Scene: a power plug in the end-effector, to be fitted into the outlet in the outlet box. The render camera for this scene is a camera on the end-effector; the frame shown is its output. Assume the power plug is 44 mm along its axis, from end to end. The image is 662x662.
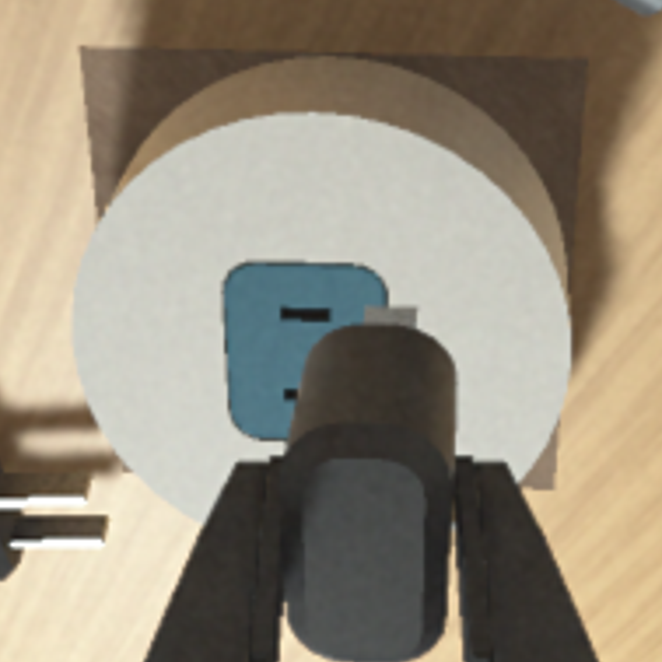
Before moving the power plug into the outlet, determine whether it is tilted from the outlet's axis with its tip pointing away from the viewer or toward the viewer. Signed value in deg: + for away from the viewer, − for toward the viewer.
0
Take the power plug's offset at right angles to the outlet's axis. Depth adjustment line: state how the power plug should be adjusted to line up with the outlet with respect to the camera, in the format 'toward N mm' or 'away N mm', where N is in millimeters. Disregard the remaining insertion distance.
away 13.2 mm
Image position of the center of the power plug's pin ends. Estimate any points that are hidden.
(391,356)
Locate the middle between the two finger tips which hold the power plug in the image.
(371,488)
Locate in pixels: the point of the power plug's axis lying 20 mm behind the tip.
(380,440)
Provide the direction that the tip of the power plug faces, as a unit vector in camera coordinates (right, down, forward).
[0.07, -0.56, 0.83]
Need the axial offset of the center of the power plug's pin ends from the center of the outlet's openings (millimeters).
20.0
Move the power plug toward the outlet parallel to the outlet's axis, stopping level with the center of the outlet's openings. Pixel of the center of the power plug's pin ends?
(401,285)
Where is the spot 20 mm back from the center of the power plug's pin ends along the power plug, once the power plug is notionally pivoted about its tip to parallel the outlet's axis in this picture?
(380,440)
